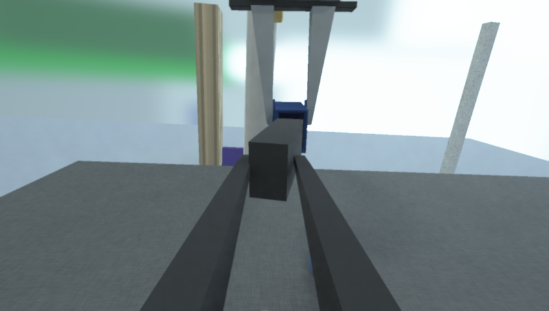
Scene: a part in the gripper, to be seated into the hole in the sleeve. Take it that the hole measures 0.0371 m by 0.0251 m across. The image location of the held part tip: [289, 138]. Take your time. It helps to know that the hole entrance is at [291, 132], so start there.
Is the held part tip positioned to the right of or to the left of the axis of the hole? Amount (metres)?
0.0029 m left
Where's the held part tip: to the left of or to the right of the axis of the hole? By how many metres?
0.0029 m left
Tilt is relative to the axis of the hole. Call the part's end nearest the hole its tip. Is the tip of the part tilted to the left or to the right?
The tip is tilted to the right.
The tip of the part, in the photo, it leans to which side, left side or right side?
right
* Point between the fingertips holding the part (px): [273, 157]
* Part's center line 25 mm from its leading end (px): [285, 145]
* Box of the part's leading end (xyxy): [276, 118, 303, 157]
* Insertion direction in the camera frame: [0.00, -0.32, 0.95]
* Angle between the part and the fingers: 11.8 deg
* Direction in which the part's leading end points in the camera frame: [0.20, -0.30, 0.93]
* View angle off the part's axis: 15.6 deg
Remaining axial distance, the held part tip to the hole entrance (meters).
Unclear when looking along the axis: roughly 0.0030 to 0.0280 m. A side view would settle it.
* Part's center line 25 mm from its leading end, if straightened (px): [291, 145]
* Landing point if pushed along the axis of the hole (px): [288, 131]
